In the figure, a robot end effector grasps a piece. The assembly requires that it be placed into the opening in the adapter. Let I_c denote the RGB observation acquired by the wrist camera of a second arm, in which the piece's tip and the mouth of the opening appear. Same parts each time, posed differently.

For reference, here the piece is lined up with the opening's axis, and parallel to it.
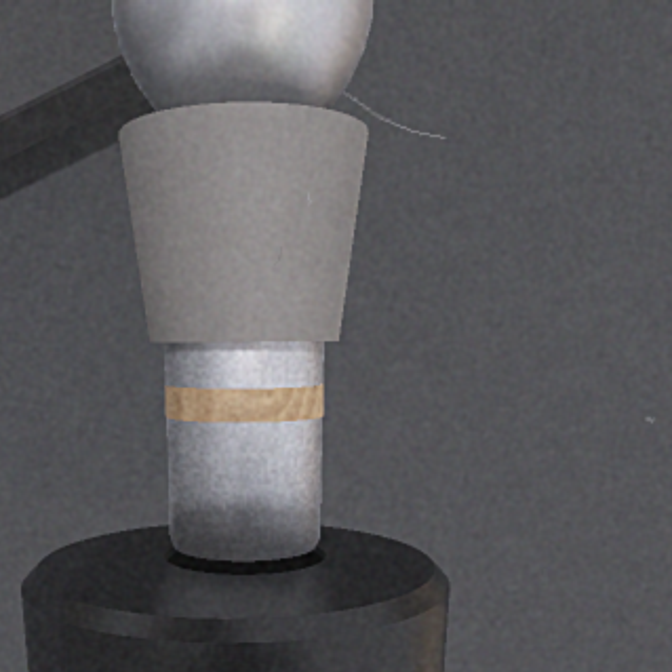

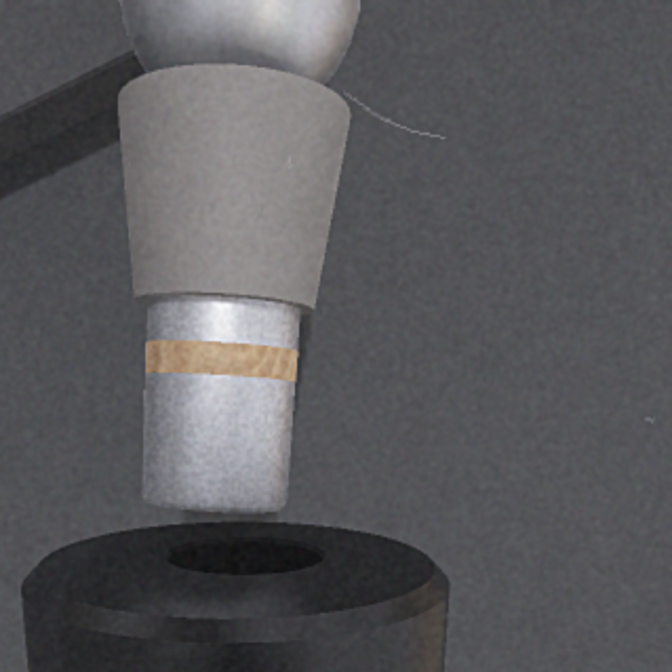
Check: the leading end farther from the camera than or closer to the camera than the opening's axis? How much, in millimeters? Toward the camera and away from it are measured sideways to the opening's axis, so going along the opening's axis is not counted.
4 mm farther
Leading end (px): (214, 504)

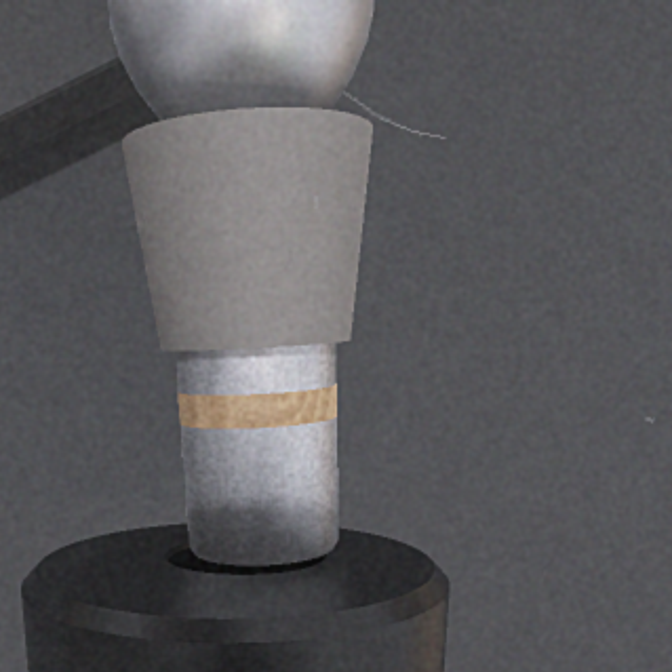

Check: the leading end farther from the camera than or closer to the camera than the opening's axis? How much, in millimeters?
0 mm
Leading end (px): (263, 546)

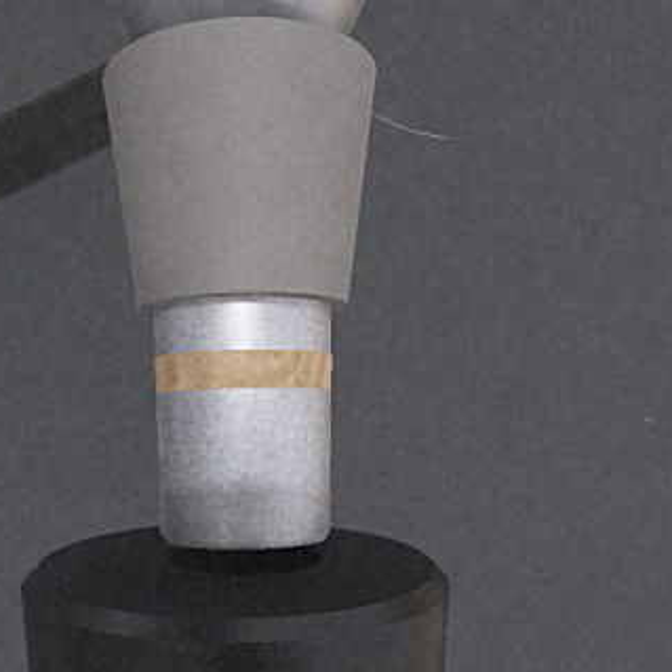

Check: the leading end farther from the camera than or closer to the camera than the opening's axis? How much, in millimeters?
11 mm closer
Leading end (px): (245, 538)

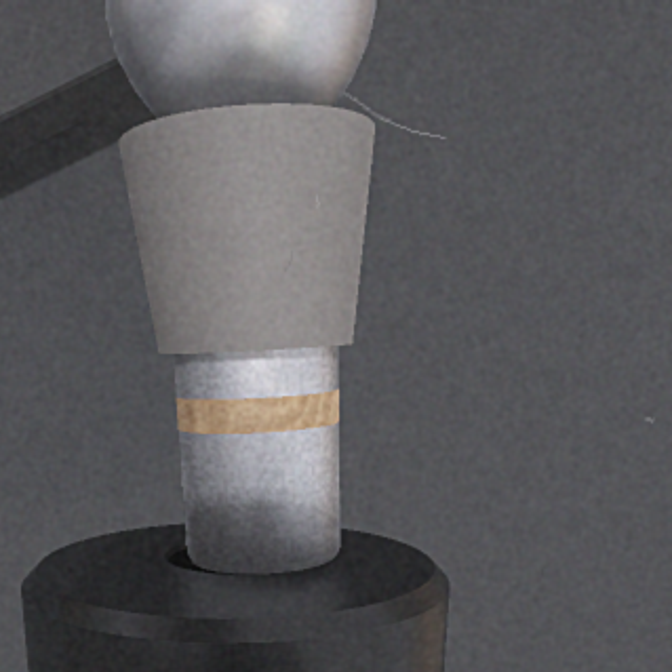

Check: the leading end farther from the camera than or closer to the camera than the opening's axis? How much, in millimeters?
3 mm closer
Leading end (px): (264, 555)

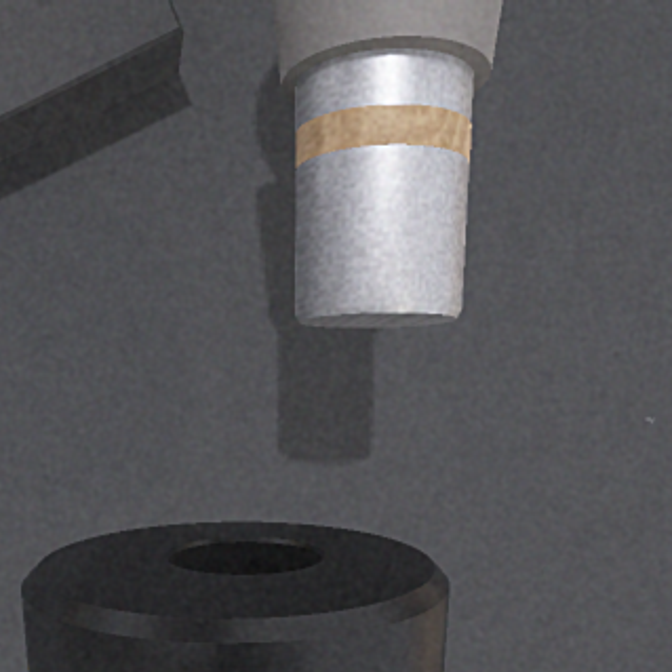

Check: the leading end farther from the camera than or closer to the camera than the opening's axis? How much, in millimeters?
1 mm closer
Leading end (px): (377, 320)

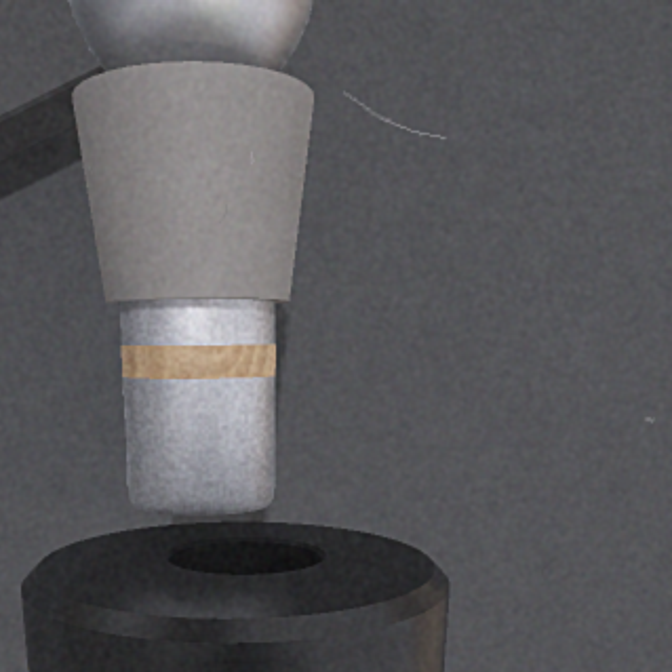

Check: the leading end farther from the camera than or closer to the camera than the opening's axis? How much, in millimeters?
4 mm farther
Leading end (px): (201, 502)

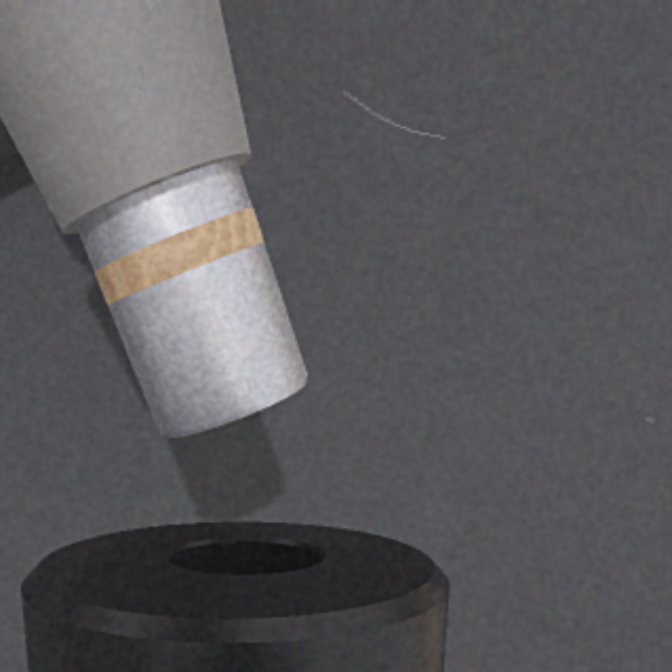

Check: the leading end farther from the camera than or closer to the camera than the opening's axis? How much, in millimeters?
1 mm closer
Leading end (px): (234, 409)
